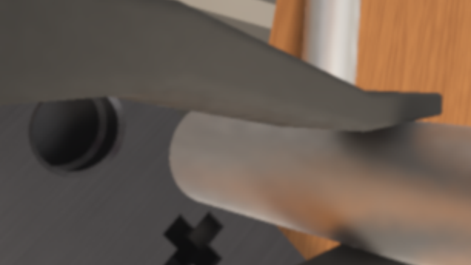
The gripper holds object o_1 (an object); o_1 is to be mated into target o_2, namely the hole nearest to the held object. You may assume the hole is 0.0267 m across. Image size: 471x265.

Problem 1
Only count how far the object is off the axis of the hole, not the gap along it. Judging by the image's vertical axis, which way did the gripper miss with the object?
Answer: Up
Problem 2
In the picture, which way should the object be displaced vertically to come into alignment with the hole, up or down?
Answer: Down
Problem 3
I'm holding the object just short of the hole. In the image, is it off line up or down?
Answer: up
